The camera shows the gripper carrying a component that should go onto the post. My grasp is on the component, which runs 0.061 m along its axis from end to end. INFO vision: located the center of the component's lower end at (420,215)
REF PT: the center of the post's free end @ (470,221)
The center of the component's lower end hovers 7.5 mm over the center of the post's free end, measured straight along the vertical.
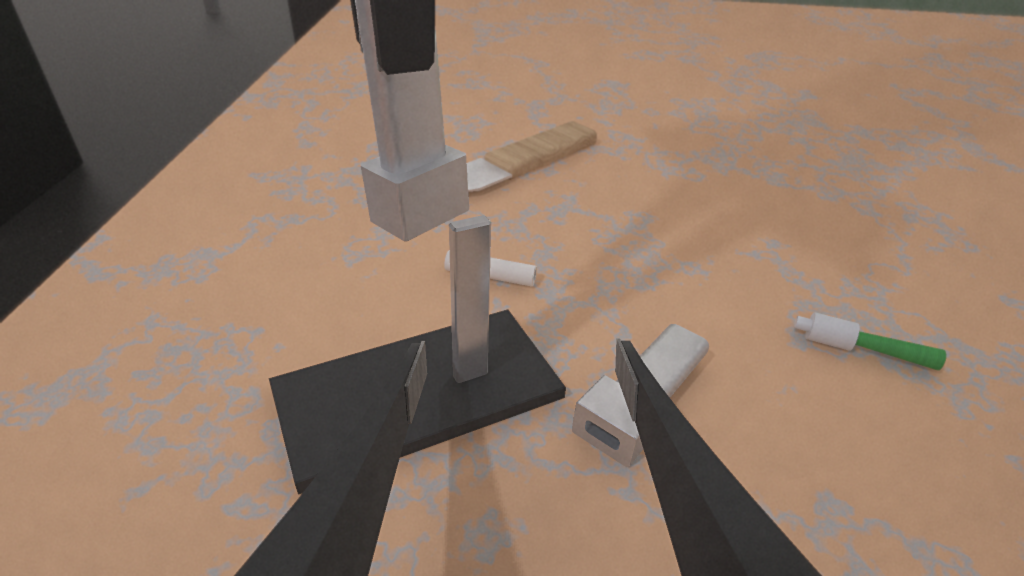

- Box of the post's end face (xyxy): [450, 214, 489, 228]
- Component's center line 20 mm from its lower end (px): (412,145)
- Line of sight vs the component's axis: 60°
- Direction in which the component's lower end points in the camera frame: [0.01, 0.79, 0.61]
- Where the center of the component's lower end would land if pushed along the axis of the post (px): (422,239)
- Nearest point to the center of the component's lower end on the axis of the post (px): (470,198)
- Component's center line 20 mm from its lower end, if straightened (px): (416,146)
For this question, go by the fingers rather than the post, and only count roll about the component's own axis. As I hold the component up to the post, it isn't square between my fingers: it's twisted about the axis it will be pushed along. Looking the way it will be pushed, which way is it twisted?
Counterclockwise
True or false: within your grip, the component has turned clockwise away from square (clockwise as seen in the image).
False
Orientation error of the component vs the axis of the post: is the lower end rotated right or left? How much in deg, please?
3° right
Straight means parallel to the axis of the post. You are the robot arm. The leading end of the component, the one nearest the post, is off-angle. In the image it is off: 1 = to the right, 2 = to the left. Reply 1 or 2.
1
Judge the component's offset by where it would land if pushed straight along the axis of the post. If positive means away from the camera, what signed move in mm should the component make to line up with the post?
+8.5 mm
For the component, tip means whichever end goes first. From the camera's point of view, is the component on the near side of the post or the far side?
The near side.
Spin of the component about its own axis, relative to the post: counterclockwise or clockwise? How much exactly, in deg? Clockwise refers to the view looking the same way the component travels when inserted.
20° counterclockwise
